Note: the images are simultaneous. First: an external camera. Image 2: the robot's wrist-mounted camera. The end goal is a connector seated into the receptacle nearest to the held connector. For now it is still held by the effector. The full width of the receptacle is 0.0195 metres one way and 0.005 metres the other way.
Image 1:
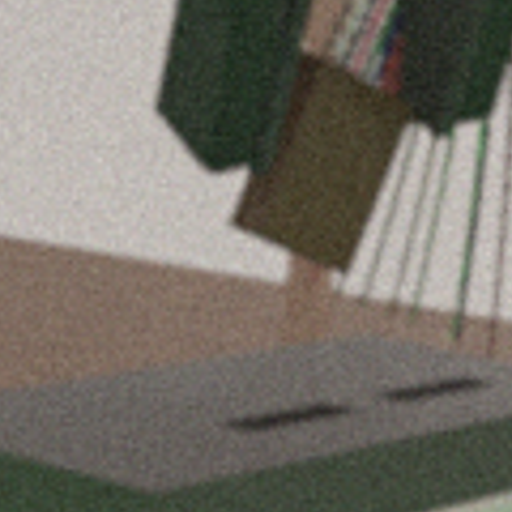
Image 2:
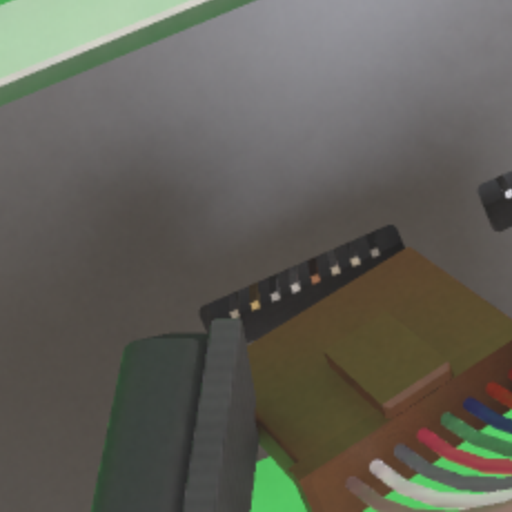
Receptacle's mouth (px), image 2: x=306, y=289
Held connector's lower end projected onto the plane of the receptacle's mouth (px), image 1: x=277, y=410
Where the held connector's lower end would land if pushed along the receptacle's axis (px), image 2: x=308, y=253
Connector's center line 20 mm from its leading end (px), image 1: x=357, y=80
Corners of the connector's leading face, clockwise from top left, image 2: x=209, y=367, x=409, y=243, x=427, y=288, x=229, y=412

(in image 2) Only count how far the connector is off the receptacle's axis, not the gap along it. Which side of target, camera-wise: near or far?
Near.
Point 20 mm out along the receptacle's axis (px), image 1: x=304, y=235

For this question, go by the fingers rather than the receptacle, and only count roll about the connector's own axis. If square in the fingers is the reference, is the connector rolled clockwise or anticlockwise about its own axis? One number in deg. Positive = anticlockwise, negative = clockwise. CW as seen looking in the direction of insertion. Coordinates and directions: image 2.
+19
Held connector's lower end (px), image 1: x=289, y=252
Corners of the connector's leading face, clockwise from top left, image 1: x=224, y=225, x=256, y=237, x=350, y=277, x=319, y=265

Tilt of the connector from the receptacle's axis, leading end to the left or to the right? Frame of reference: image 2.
Left

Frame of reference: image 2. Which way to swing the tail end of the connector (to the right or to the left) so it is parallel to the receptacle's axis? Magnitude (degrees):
Left, 19°
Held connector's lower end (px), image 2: x=321, y=326

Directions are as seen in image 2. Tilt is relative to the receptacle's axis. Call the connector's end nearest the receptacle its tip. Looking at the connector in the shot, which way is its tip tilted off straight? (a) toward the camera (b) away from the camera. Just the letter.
a
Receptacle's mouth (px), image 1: x=290, y=417
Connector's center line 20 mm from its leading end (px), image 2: x=433, y=425

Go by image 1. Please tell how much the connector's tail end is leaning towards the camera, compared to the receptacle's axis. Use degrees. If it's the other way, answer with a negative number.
-9

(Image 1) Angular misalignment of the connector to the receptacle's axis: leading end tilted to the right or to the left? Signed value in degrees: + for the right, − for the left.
-17

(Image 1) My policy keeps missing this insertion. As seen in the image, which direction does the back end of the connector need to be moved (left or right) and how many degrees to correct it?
Left, 17 degrees
